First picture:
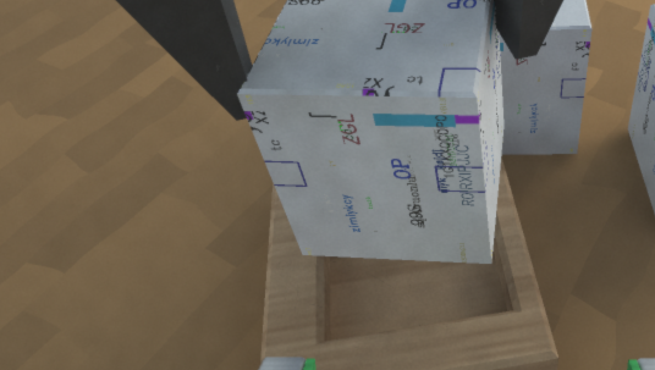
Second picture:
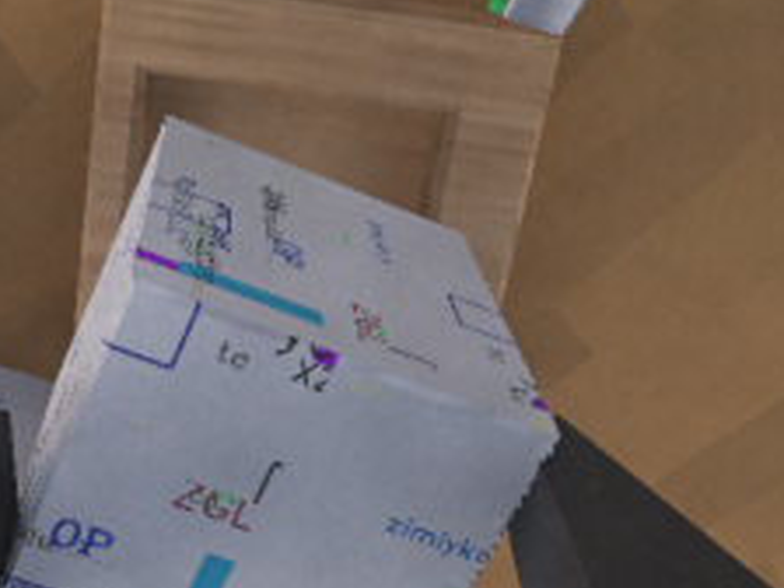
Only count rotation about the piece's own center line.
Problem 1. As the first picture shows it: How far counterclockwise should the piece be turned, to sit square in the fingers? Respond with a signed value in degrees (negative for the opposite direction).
24
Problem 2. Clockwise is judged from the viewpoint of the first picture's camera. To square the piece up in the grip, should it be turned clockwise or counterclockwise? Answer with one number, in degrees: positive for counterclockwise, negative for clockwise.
24
